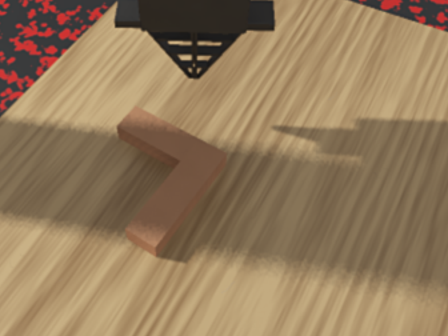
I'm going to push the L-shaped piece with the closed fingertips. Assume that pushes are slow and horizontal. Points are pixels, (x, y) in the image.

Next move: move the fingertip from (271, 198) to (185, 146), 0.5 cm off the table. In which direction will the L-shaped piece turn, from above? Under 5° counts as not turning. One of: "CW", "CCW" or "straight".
CCW
